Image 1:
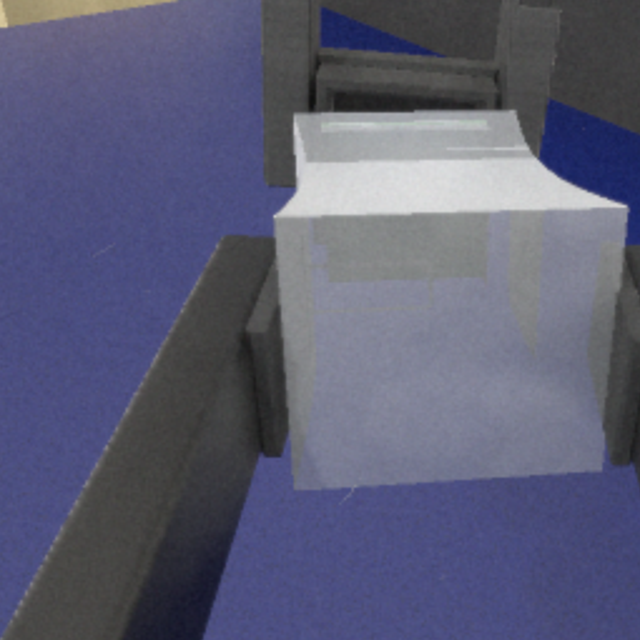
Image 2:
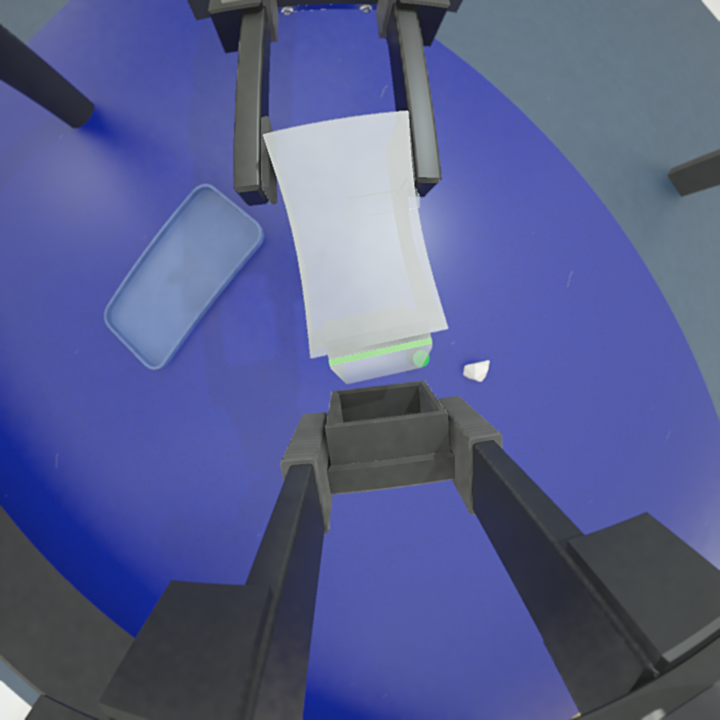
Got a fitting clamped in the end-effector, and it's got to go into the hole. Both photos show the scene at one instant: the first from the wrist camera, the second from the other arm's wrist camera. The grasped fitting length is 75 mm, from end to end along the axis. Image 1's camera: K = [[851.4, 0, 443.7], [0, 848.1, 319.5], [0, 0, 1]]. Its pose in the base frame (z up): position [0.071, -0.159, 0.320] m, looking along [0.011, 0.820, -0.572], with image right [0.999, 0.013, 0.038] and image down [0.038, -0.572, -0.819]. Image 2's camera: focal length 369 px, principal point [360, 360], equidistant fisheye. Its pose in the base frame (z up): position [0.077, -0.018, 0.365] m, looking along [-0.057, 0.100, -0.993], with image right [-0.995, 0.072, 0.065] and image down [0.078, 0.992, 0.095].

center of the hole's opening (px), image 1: [401, 171]
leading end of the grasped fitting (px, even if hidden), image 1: [401, 191]
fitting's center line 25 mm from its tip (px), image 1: [413, 229]
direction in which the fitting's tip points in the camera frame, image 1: [-0.13, -0.40, 0.91]
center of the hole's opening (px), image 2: [382, 400]
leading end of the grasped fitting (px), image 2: [378, 364]
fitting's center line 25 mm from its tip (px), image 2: [364, 291]
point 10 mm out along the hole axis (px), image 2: [379, 372]
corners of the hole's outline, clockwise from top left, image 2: [338, 392], [418, 382], [435, 410], [335, 422]
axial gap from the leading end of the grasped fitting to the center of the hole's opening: 12.8 mm
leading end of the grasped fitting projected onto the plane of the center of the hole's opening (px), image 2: [382, 400]
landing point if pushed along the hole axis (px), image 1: [401, 171]
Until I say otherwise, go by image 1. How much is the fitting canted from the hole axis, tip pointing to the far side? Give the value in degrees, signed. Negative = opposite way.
5
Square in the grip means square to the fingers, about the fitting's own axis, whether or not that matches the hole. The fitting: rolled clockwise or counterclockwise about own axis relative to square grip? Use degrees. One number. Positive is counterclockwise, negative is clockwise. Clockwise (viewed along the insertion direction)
1
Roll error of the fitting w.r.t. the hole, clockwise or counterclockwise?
counterclockwise
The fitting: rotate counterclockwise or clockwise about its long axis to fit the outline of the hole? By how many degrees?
4° clockwise
